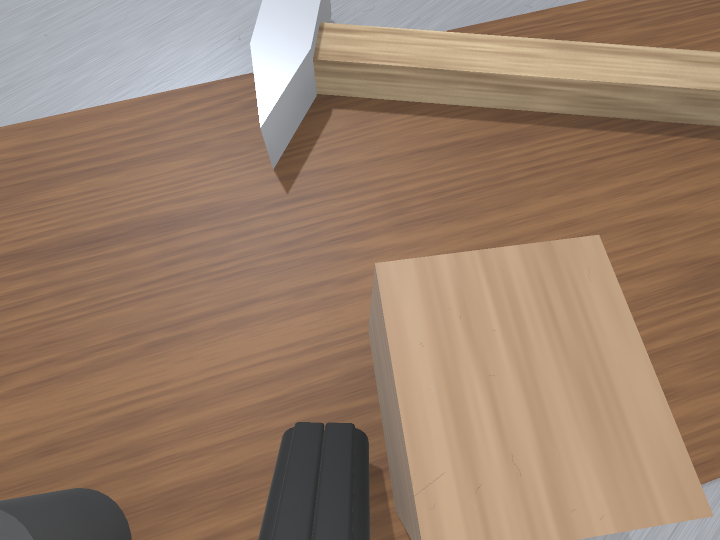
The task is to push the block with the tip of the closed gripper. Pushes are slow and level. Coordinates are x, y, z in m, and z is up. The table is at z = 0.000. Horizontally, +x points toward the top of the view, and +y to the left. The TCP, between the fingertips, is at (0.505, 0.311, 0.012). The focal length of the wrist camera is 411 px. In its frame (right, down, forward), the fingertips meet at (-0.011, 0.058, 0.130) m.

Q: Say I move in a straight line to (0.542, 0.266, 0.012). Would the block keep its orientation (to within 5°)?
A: No
